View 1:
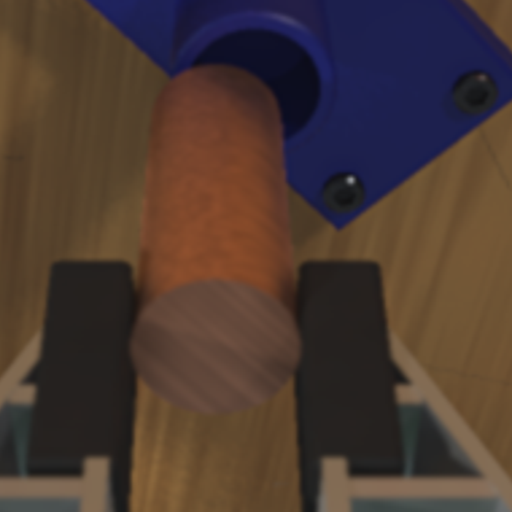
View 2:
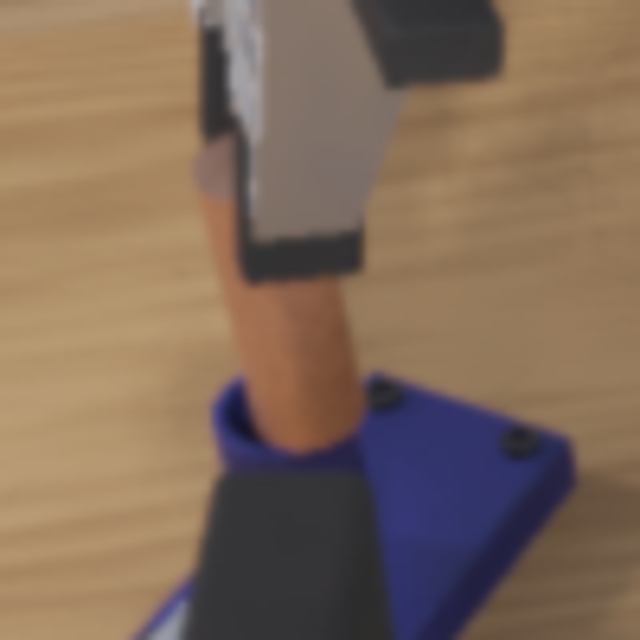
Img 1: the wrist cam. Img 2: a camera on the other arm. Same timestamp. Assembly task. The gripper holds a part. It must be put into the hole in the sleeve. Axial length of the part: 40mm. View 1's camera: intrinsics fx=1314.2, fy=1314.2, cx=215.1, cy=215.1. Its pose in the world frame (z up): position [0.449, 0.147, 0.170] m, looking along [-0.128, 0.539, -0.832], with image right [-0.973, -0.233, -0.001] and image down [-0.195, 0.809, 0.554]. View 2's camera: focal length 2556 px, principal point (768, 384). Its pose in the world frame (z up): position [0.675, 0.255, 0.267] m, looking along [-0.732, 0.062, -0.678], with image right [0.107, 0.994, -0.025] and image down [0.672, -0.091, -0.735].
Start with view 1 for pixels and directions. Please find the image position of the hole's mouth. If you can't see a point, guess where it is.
(253, 89)
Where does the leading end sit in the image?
(215, 123)
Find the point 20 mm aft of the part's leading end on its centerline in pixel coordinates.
(215, 221)
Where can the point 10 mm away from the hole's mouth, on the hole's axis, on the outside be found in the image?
(255, 136)
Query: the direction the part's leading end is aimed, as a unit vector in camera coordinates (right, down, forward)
[0.00, -0.53, 0.85]
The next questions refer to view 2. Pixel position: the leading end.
(311, 410)
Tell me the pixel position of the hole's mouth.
(281, 405)
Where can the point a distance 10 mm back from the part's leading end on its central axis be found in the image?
(297, 353)
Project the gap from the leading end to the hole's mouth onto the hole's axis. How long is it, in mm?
2 mm
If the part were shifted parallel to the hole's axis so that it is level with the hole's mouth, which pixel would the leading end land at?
(312, 420)
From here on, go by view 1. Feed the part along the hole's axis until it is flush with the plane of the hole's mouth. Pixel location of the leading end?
(215, 116)
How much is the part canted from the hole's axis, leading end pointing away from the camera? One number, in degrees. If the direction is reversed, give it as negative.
1.6
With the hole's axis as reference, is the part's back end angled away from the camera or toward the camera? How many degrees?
1.6 deg toward
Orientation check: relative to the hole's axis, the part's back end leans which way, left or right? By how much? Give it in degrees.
0.1 deg right
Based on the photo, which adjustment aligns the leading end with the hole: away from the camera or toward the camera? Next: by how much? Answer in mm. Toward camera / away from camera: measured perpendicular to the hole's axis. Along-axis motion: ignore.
3 mm toward
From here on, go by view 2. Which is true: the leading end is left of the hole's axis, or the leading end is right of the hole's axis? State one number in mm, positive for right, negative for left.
4
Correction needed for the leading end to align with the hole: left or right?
Left
